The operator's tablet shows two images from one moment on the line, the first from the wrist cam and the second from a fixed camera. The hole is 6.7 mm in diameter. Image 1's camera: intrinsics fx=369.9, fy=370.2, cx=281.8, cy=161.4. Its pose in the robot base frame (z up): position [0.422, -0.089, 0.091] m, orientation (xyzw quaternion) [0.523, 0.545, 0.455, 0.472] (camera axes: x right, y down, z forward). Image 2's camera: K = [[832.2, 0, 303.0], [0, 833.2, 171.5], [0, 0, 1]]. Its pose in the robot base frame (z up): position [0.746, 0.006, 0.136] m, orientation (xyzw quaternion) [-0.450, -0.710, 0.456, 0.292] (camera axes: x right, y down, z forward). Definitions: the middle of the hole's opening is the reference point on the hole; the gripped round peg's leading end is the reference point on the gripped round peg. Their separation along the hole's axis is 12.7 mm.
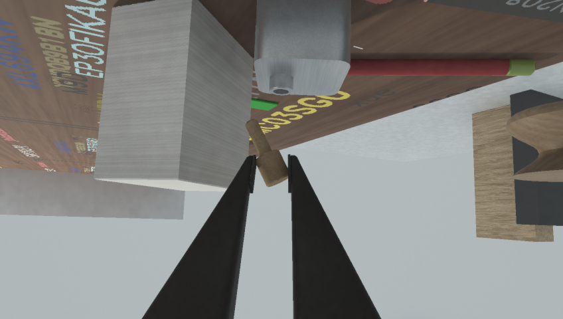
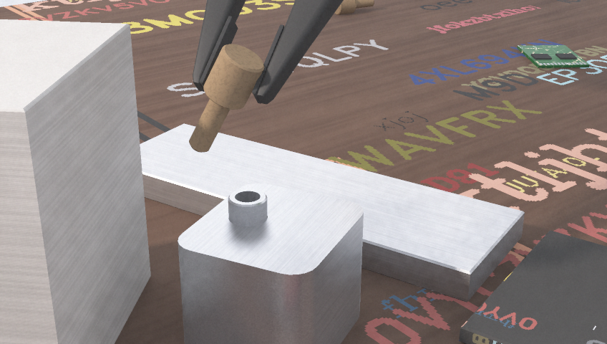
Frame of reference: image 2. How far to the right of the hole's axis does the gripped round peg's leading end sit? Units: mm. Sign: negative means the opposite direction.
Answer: -12.4

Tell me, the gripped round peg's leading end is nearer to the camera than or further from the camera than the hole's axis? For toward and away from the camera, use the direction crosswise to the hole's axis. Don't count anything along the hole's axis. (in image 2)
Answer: further

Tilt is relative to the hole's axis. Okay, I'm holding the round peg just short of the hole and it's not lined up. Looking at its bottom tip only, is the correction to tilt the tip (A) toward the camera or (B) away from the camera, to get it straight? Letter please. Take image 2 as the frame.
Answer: A
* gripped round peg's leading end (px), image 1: [250, 121]
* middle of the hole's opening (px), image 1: [281, 91]
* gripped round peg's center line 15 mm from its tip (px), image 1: [265, 152]
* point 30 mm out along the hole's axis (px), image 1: [278, 161]
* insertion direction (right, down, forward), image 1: [0.04, -0.99, 0.14]
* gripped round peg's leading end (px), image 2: [197, 147]
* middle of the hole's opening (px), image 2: [247, 196]
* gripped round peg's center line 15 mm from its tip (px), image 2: [221, 101]
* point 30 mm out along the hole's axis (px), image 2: [244, 87]
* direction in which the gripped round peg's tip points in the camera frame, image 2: [-0.45, 0.74, 0.50]
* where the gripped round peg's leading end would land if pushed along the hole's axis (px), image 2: [200, 191]
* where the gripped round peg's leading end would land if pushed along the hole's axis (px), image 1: [251, 92]

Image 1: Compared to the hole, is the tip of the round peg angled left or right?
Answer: Left.

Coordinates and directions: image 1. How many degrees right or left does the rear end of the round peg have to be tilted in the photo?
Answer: 27° left.
